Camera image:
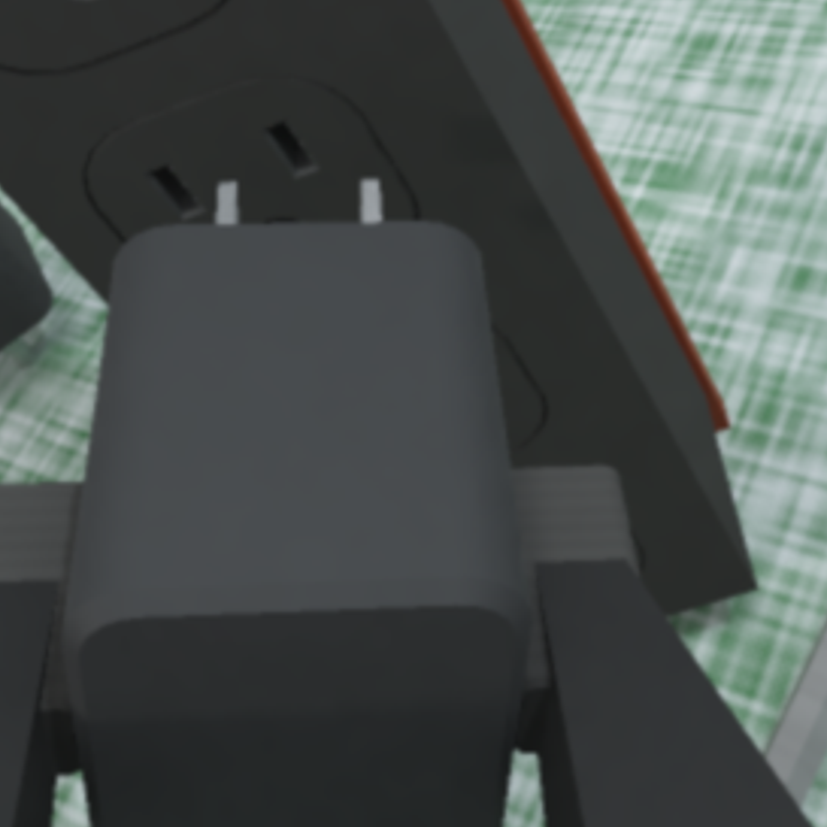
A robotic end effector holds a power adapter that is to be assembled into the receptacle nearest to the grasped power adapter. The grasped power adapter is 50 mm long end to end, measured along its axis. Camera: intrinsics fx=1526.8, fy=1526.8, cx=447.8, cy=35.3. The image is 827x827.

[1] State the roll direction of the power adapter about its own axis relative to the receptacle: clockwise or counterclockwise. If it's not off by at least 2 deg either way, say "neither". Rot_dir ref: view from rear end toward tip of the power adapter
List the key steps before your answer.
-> Across its tip, its midline runs from [222, 248] to [376, 246]
Matched to the receptacle, that would run from [230, 273] to [369, 221]
So it's rolled about 26° clockwise
Answer: Clockwise

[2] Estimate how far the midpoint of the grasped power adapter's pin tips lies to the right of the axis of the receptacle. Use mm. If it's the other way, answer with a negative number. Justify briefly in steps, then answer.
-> Tip at [299, 247], receptacle at [256, 203]
Gap along the axis ≈ 11.4 mm
Pushed straight in, it lands at [296, 160]
Its miss has a component of 40.7 px right
Scale that way ≈ 10.12 px/mm
Offset = 40.7 / 10.12 = 4.0 mm
Answer: +4.0

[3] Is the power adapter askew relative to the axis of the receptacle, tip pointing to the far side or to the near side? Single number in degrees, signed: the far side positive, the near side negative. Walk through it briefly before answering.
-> If it were straight, the power adapter would be seen about 48° from end-on
It's seen about 43° from end-on
Its rear end leans 48 - 43 = 5° to the near side, so its tip points to the far side
Answer: +5

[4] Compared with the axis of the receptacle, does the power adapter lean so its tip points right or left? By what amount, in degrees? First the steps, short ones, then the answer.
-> Tip at [299, 247]
30 mm back along its center line: [300, 515]
If it were straight, that would be at [310, 537]
The difference has a component of 9.8 px left
At about 13.01 px/mm, that's 9.8 / 13.01 = 0.8 mm
Its rear end leans asin(0.8 / 30) = 2° that way, so its tip points right
Answer: 2 deg right

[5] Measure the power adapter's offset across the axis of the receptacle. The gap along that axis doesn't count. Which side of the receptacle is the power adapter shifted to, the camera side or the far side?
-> The camera side, 5.9 mm.
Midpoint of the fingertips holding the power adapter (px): [300, 509]
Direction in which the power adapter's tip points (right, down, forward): [-0.08, -0.57, 0.82]
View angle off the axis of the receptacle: 47 deg
